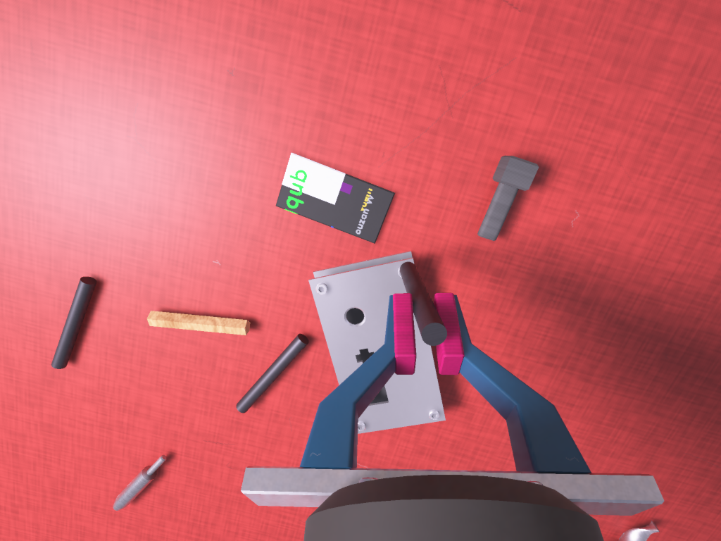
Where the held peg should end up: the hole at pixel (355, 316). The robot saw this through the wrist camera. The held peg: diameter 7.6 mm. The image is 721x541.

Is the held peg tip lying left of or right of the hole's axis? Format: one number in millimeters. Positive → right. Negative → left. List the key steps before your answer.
Tip at (407, 269), hole at (355, 316)
Gap along the axis ≈ 11.8 mm
Pushed straight in, it lands at (406, 262)
Its miss has a component of 50.4 px right
Scale that way ≈ 2.03 px/mm
Offset = 50.4 / 2.03 = 24.8 mm
Final answer: 24.8

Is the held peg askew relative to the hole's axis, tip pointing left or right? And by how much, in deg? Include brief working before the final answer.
Tip at (407, 269)
50 mm back along its center line: (427, 317)
If it were straight, that would be at (418, 316)
The difference has a component of 9.4 px right
At about 3.12 px/mm, that's 9.4 / 3.12 = 3.0 mm
Its back end leans asin(3.0 / 50) = 3° that way, so its tip points left
Final answer: left, 3°

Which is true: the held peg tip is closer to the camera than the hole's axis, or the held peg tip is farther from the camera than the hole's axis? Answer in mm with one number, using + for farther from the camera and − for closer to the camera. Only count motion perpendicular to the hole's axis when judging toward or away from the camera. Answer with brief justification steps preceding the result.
Tip at (407, 269), hole at (355, 316)
Gap along the axis ≈ 11.8 mm
Pushed straight in, it lands at (406, 262)
Its miss has a component of 55.7 px closer to the camera
Scale that way ≈ 1.9 px/mm
Offset = 55.7 / 1.9 = 29.3 mm
Final answer: -29.3

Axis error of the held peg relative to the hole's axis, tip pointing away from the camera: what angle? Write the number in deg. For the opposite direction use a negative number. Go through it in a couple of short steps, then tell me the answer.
If it were straight, the held peg would be seen about 18° from end-on
It's seen about 19° from end-on
Its back end leans 19 - 18 = 1° farther from the camera, so its tip points closer to the camera
Final answer: -1
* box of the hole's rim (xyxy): [345, 308, 364, 325]
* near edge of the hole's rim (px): (354, 308)
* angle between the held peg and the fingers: 30°
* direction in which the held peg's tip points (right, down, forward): [0.00, -0.31, 0.95]
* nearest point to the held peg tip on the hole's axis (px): (353, 327)
